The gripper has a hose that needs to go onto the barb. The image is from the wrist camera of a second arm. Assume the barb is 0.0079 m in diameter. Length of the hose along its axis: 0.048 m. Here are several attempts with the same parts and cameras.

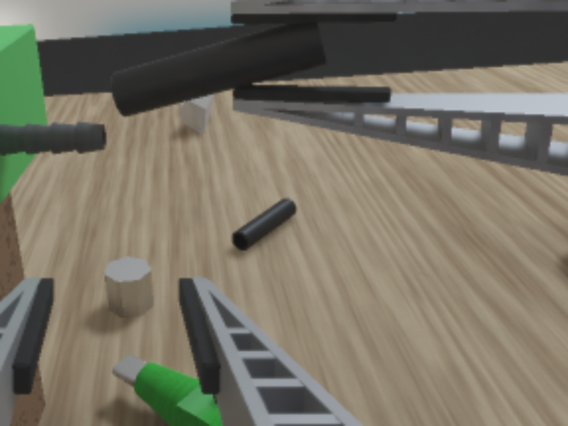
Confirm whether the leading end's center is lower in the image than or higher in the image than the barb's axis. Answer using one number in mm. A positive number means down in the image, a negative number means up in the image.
-10

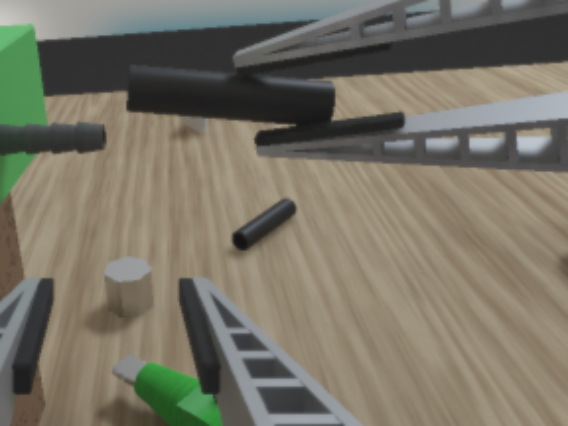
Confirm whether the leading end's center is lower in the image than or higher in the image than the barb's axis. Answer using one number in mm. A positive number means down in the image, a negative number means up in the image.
-12

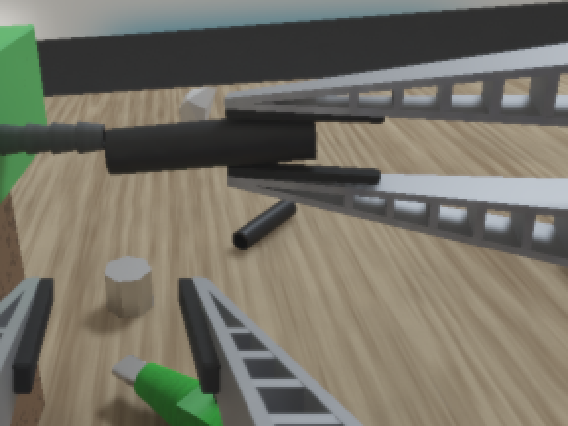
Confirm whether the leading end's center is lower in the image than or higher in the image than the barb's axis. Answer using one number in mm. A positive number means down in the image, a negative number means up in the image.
4

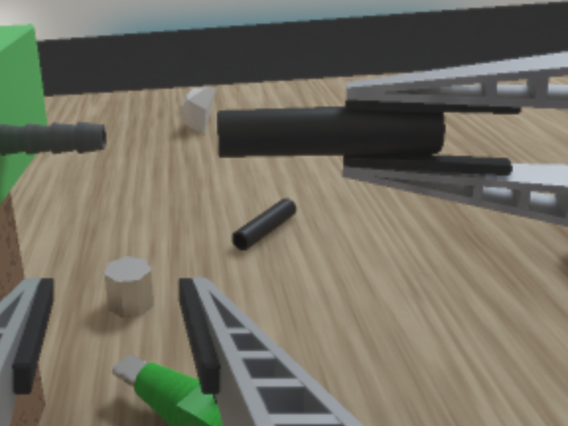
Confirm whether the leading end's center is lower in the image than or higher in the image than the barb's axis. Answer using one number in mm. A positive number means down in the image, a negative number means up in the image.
0

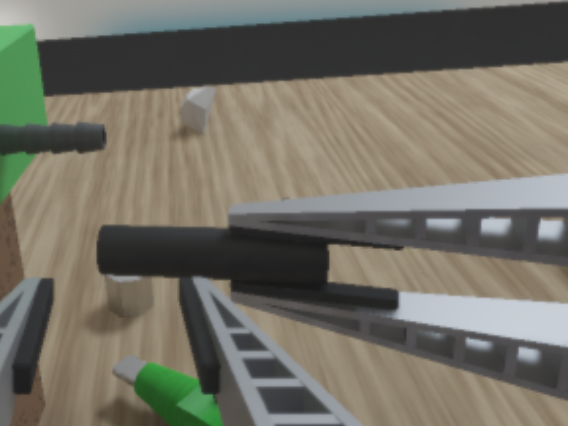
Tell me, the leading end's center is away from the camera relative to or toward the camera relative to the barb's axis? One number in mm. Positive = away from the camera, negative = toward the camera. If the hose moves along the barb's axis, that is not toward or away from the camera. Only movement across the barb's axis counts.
-11
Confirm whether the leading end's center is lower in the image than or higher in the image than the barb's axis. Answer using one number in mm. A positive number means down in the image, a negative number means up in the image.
26

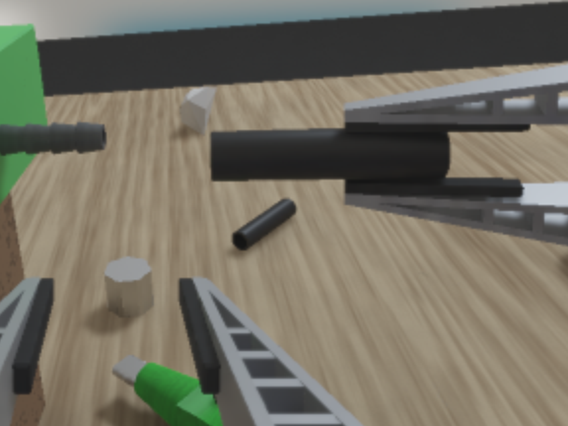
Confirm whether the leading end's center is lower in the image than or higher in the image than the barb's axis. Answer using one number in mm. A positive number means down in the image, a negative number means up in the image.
5
